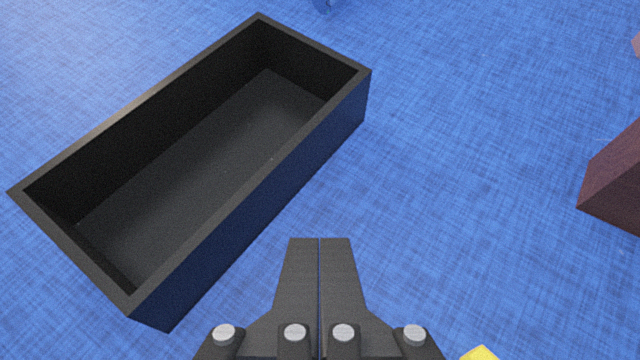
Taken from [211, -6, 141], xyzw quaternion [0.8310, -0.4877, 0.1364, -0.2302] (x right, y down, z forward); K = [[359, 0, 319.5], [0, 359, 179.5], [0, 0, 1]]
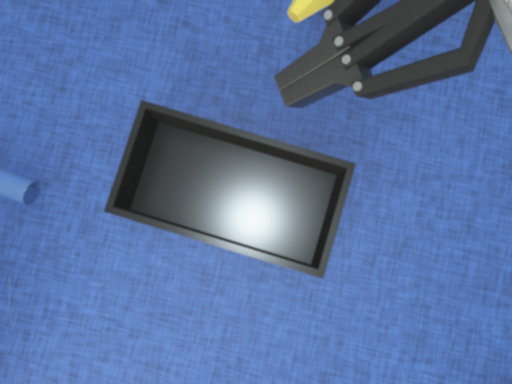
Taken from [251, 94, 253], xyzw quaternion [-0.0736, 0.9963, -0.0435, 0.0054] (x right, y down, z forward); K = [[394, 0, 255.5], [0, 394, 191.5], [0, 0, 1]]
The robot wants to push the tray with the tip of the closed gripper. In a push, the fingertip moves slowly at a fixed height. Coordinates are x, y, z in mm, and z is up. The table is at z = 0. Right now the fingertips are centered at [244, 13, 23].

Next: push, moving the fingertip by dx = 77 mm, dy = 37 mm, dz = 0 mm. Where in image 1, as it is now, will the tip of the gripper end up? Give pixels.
[330, 83]

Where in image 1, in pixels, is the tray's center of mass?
[222, 155]

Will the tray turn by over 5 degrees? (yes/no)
yes

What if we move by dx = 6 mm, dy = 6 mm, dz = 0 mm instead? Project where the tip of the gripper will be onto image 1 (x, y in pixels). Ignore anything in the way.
[312, 241]

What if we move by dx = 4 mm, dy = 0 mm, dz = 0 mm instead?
[324, 256]

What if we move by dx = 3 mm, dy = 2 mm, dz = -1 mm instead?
[319, 256]
